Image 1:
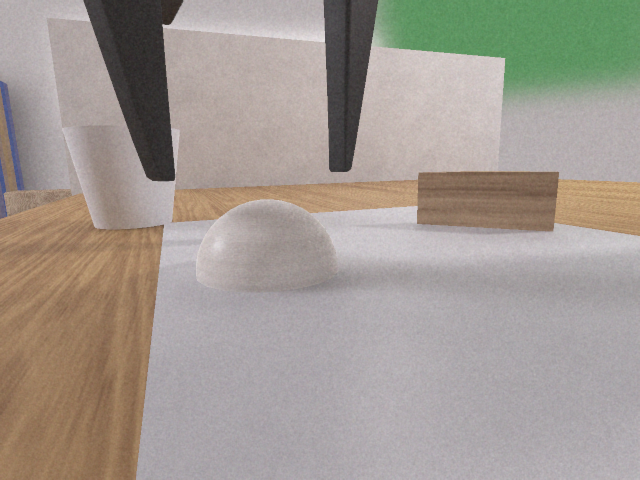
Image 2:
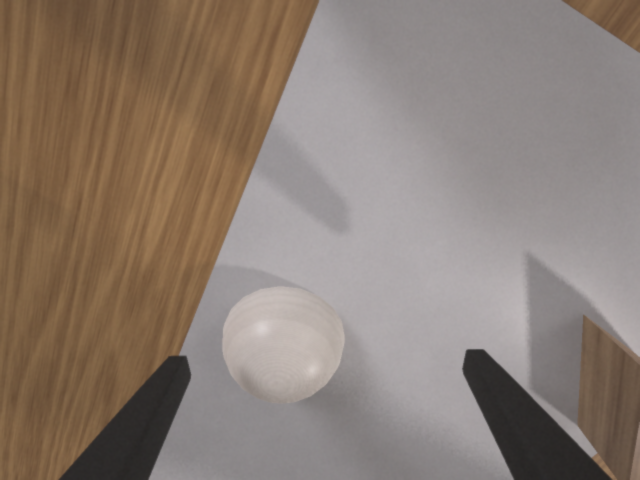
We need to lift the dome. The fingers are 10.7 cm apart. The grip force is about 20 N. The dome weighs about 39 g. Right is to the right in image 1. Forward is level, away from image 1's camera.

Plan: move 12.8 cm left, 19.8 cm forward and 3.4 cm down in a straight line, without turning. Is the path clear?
No
